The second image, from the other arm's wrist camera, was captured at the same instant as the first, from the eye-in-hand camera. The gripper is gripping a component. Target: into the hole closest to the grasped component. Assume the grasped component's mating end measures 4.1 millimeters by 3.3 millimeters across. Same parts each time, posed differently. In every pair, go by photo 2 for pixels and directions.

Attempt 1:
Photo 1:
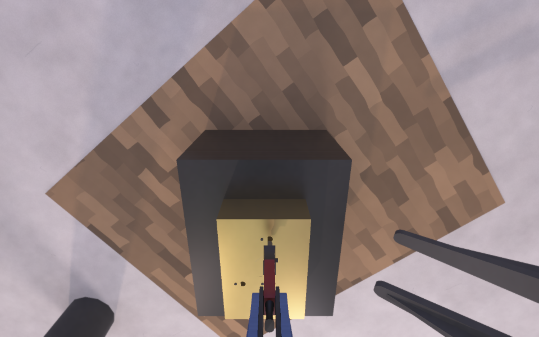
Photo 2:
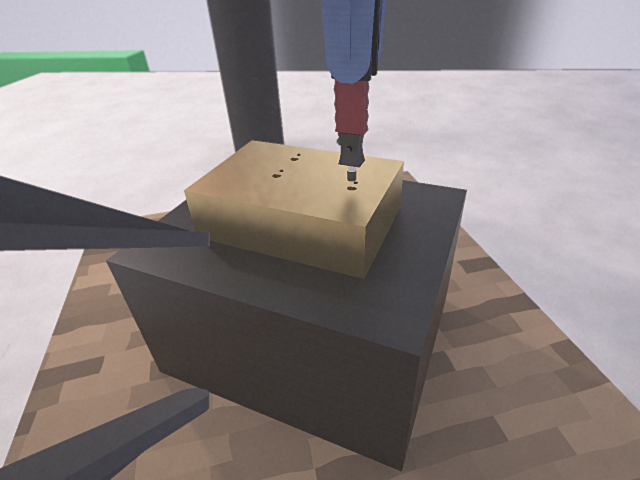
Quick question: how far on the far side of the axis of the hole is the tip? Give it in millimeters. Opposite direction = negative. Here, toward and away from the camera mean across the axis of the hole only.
0
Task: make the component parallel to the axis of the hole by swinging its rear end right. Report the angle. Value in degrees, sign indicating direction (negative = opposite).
0
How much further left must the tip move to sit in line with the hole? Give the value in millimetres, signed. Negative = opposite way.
0
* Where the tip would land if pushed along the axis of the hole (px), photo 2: (351, 188)
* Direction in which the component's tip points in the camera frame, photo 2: [0.05, 0.80, 0.60]

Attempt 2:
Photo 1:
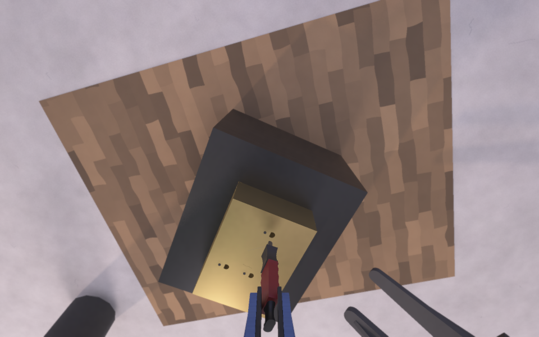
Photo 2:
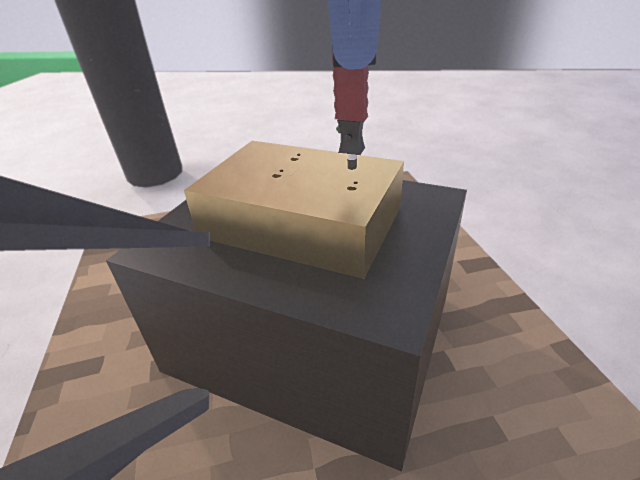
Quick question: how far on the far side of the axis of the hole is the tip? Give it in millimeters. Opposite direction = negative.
1
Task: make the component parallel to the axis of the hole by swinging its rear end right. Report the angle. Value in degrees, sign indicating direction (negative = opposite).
1
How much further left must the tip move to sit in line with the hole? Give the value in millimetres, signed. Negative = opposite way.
0
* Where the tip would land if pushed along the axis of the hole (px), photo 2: (352, 186)
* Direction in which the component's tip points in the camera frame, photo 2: [0.06, 0.78, 0.62]

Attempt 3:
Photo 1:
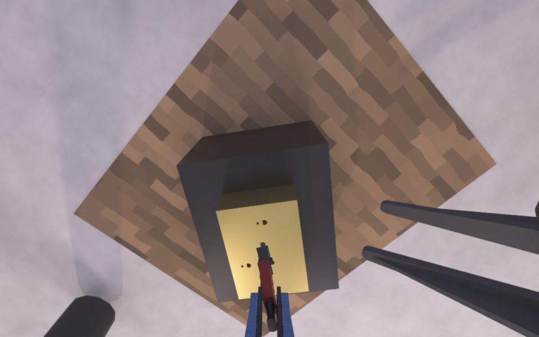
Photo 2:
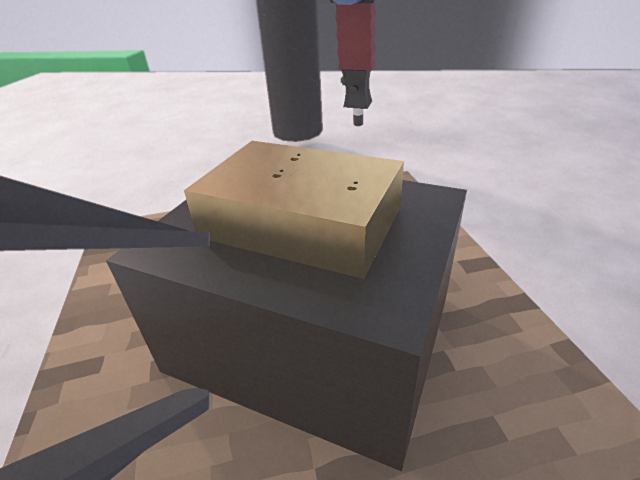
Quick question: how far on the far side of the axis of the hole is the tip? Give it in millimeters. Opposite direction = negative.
-1
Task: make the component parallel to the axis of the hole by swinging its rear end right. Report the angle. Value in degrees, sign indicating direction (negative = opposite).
2
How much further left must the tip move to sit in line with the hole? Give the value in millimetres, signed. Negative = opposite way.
3
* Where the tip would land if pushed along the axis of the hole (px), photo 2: (357, 189)
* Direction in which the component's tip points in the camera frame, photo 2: [0.09, 0.74, 0.67]

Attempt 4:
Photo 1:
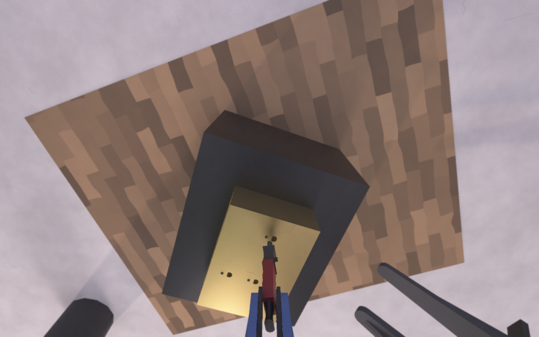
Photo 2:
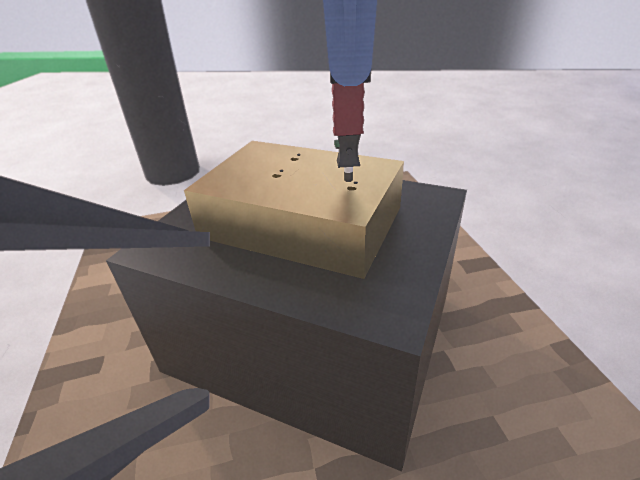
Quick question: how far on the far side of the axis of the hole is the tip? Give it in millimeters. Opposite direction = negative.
3
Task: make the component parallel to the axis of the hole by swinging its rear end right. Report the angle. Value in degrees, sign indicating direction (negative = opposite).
0
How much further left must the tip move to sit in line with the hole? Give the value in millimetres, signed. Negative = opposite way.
-1
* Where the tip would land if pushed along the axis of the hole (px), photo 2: (348, 185)
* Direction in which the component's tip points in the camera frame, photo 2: [0.05, 0.80, 0.60]
